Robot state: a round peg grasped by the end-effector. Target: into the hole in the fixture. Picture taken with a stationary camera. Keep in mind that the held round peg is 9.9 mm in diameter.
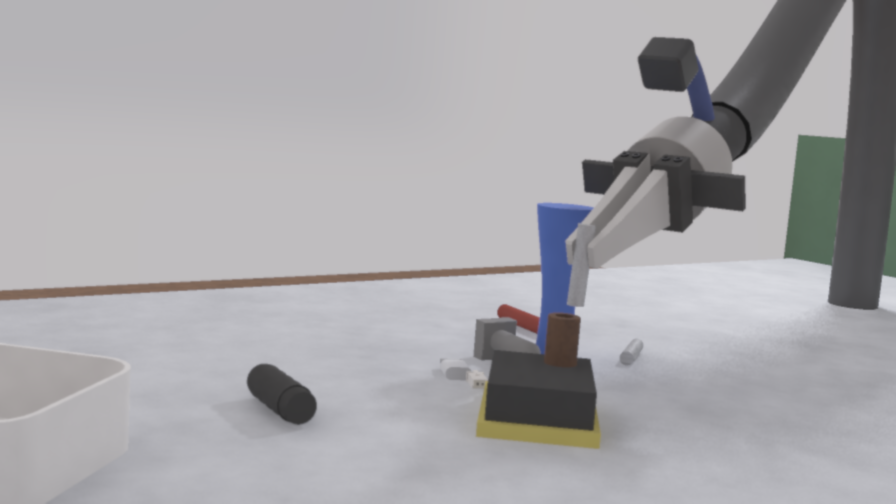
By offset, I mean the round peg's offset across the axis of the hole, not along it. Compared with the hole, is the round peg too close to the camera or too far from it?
Too far
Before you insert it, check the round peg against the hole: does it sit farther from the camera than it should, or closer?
Farther
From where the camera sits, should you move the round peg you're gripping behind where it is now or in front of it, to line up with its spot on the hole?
In front
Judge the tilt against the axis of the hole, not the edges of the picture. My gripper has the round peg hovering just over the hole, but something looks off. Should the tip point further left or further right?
Further right.
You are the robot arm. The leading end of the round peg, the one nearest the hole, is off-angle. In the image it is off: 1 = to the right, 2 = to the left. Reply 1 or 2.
2
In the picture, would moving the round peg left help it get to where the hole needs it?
Yes
